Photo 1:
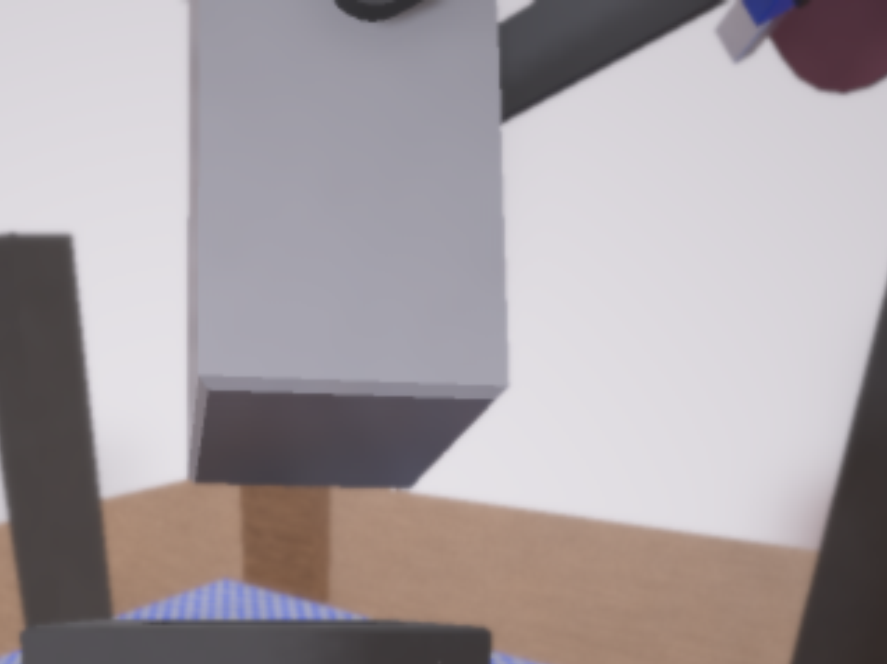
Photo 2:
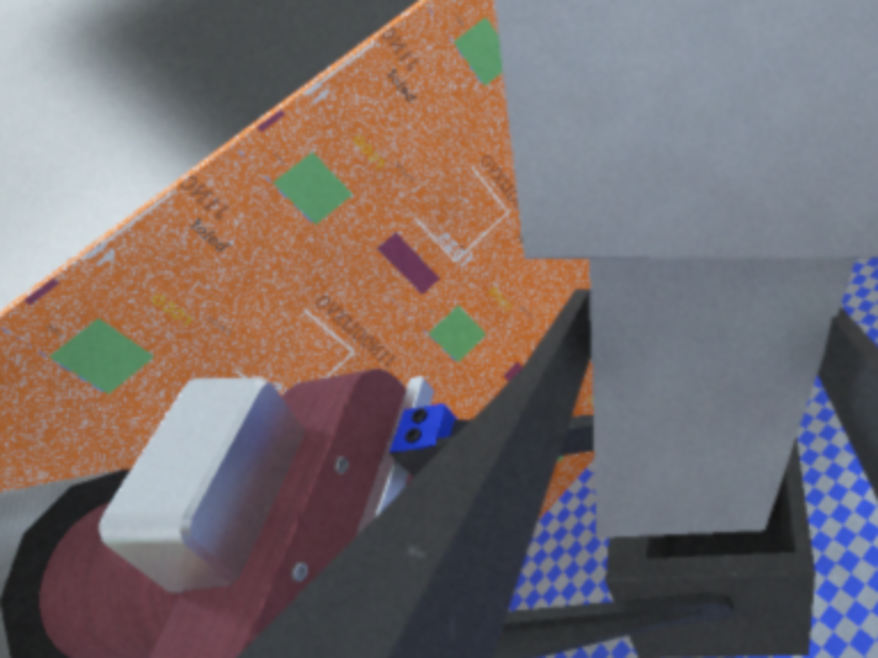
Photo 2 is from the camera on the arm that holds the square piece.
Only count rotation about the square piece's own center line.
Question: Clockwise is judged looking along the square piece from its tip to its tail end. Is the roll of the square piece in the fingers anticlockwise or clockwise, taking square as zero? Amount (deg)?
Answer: clockwise, 4°

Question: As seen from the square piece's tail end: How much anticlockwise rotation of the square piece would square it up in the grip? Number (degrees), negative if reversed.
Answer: -4

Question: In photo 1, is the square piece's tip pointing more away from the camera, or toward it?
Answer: toward
